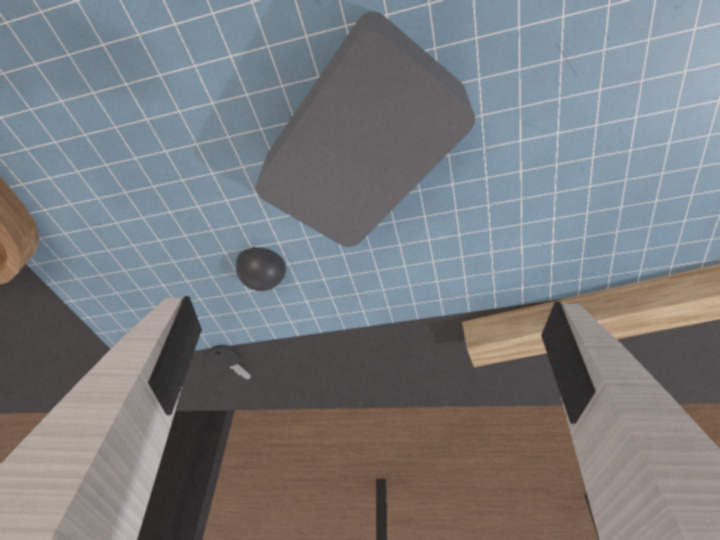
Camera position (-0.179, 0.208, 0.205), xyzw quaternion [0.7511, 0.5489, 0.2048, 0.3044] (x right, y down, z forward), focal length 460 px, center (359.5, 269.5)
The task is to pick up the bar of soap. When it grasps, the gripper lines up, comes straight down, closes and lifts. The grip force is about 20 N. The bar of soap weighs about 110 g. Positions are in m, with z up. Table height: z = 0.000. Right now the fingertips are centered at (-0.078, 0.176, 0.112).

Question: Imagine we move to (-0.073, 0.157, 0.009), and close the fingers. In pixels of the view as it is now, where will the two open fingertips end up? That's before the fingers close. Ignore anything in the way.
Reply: (228, 168) and (448, 169)

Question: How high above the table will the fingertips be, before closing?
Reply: 0.009 m

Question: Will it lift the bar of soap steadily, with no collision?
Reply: Yes
